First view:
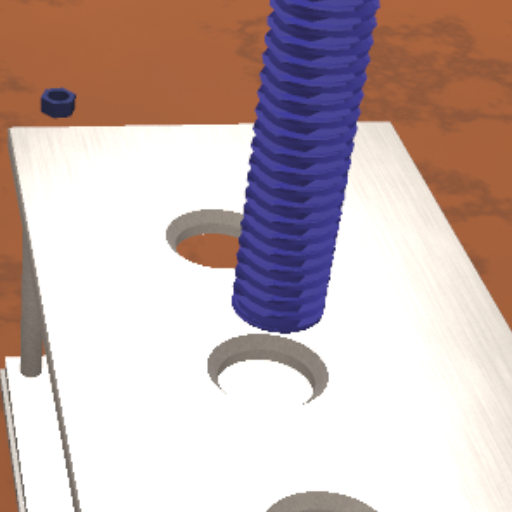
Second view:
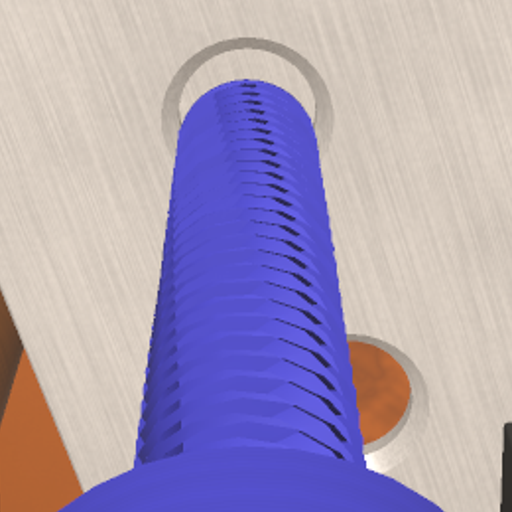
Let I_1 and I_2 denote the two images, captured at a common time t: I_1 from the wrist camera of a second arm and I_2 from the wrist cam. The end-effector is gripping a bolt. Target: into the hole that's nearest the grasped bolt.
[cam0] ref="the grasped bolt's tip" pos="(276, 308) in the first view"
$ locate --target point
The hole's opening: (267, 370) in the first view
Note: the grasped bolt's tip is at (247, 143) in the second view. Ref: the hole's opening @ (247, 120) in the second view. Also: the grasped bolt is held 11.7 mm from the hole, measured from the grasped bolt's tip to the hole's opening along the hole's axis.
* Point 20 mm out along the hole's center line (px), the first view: (282, 272)
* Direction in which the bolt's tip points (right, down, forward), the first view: [-0.08, 0.78, 0.62]
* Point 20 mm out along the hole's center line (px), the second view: (247, 186)
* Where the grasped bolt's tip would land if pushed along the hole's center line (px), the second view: (247, 108)
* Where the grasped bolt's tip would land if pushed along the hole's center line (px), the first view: (268, 364)

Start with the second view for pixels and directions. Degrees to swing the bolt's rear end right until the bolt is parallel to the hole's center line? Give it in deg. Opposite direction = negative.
0

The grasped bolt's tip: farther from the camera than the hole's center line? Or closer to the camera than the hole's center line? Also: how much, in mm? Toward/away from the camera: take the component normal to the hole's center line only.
Closer, 1.6 mm

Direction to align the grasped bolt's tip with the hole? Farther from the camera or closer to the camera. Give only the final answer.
Farther

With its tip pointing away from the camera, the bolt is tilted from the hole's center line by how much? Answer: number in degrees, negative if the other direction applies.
1

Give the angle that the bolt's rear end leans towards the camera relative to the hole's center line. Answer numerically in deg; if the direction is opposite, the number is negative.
1

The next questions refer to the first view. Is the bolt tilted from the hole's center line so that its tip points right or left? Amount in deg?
0°

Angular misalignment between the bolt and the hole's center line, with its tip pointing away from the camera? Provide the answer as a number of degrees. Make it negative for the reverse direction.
-1
